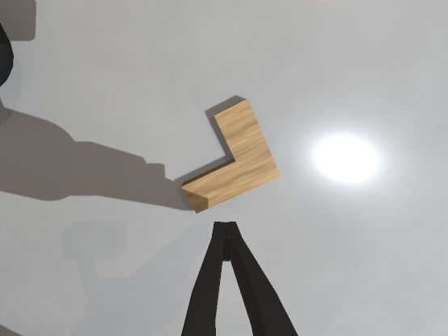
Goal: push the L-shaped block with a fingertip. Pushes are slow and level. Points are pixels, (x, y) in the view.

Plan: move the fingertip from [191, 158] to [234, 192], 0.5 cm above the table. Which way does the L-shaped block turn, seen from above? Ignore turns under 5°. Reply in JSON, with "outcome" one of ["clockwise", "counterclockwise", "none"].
{"outcome": "counterclockwise"}
